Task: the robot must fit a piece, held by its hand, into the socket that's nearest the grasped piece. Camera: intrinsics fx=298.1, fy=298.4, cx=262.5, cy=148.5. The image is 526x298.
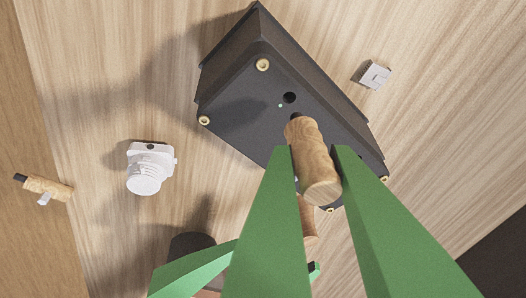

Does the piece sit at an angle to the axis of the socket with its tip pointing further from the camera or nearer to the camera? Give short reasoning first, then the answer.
If it were straight, the piece would be seen about 36° from end-on
It's seen about 39° from end-on
Its back end leans 39 - 36 = 3° further from the camera, so its tip points nearer to the camera
Answer: Nearer
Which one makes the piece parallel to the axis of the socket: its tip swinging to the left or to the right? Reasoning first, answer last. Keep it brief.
Tip at (296, 117)
30 mm back along its center line: (310, 159)
If it were straight, that would be at (305, 158)
The difference has a component of 5.1 px to the right
At about 2.43 px/mm, that's 5.1 / 2.43 = 2.1 mm
Its back end leans asin(2.1 / 30) = 4° that way, so its tip points to the left
Answer: Right
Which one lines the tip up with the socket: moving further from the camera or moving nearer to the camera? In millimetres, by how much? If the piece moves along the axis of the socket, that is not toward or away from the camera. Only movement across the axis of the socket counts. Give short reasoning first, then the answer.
Tip at (296, 117), socket at (289, 97)
Gap along the axis ≈ 18.2 mm
Pushed straight in, it lands at (291, 97)
Its miss has a component of 0.6 px further from the camera
Scale that way ≈ 1.6 px/mm
Offset = 0.6 / 1.6 = 0.4 mm
Answer: 0.4 mm nearer
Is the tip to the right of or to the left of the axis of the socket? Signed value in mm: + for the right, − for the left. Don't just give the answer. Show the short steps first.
Tip at (296, 117), socket at (289, 97)
Gap along the axis ≈ 18.2 mm
Pushed straight in, it lands at (291, 97)
Its miss has a component of 2.5 px to the right
Scale that way ≈ 1.88 px/mm
Offset = 2.5 / 1.88 = 1.3 mm
Answer: +1.3
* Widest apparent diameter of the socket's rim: 14 px
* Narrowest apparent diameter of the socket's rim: 12 px
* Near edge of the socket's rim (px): (287, 91)
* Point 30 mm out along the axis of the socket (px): (296, 131)
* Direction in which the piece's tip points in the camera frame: [-0.12, -0.67, 0.73]
